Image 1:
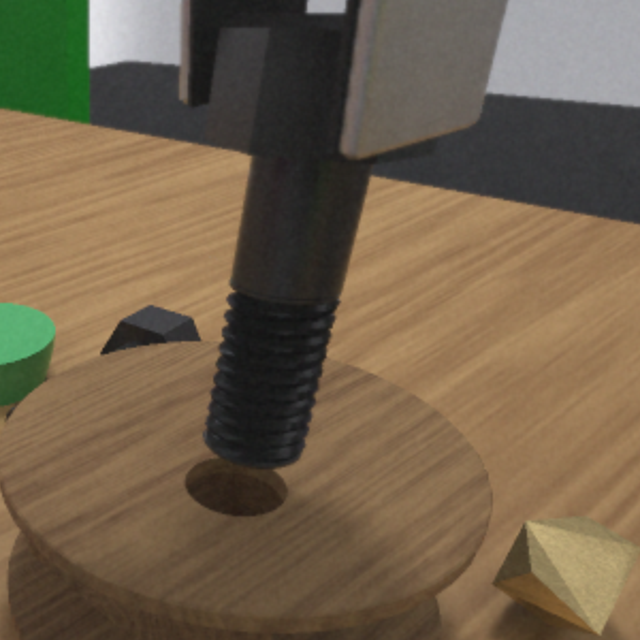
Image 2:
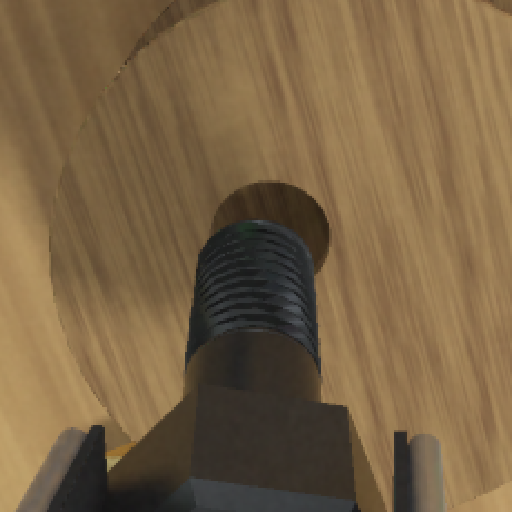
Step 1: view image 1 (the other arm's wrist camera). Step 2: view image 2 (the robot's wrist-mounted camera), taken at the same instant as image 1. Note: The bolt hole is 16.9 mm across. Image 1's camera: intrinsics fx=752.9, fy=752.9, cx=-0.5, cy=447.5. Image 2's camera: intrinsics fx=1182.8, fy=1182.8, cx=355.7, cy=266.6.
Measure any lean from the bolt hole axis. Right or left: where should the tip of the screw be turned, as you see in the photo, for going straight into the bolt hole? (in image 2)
right
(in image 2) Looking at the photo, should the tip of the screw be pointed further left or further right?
It should be pointed further right.
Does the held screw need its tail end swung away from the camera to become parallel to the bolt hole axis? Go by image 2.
no
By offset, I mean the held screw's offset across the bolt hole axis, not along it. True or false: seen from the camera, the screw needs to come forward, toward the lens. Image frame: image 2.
True
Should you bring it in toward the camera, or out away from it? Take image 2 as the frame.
In toward the camera
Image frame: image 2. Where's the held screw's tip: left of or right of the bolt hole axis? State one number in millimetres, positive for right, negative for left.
-1.4
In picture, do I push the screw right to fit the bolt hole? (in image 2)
Yes
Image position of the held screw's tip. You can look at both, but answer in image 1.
(251, 446)
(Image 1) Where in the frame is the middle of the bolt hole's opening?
(235, 485)
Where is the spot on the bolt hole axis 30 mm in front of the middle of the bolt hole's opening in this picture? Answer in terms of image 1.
(257, 324)
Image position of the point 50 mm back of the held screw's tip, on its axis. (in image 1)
(321, 112)
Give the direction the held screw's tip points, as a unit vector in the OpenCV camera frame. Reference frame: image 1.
[-0.02, 0.87, 0.49]
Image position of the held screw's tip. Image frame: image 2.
(255, 268)
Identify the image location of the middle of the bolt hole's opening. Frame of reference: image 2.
(270, 237)
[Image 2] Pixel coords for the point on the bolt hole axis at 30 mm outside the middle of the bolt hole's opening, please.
(256, 334)
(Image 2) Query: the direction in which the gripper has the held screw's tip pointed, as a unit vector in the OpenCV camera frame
[-0.06, -0.49, 0.87]
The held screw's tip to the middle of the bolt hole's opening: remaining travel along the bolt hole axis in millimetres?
8.7 mm
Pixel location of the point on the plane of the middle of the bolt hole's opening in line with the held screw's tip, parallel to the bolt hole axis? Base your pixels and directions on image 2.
(259, 243)
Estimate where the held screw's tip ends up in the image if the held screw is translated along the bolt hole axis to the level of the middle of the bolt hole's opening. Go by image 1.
(245, 488)
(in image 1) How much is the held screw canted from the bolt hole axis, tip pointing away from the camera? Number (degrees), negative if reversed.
-6
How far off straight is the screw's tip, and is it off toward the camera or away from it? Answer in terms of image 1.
6°, toward the camera
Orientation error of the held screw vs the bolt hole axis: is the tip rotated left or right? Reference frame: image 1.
left
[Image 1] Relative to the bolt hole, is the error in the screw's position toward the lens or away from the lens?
Toward the lens
